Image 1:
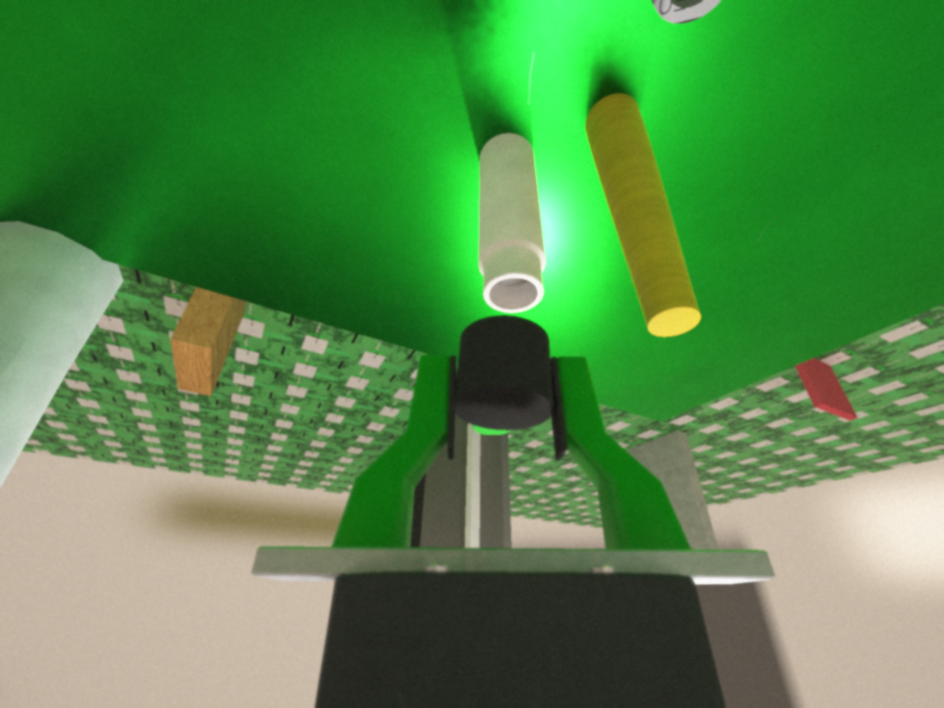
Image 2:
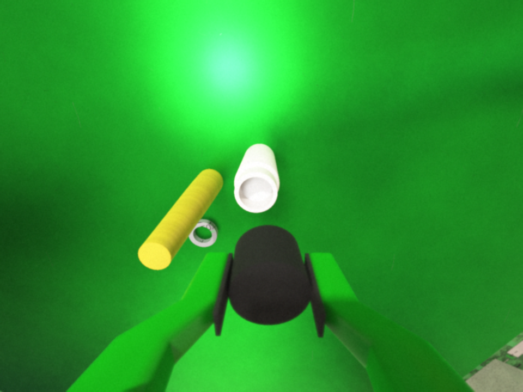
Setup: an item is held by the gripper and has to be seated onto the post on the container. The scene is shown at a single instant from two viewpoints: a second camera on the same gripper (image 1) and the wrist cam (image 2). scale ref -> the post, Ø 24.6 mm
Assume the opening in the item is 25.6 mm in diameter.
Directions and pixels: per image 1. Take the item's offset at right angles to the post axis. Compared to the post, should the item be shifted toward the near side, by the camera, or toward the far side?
Toward the far side, 16.6 mm.
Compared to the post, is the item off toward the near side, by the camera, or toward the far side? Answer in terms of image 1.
Toward the near side, 16.6 mm.
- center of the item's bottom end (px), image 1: (504, 342)
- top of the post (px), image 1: (513, 294)
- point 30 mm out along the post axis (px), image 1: (516, 356)
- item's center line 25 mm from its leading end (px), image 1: (503, 410)
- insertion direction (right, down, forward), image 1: [0.02, -0.84, 0.54]
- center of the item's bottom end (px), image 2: (266, 252)
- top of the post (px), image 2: (255, 193)
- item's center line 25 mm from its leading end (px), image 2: (270, 295)
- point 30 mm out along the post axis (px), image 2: (253, 216)
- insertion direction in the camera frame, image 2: [0.01, -0.36, 0.93]
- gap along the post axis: 34.6 mm
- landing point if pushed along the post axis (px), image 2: (266, 218)
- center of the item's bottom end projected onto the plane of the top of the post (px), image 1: (502, 266)
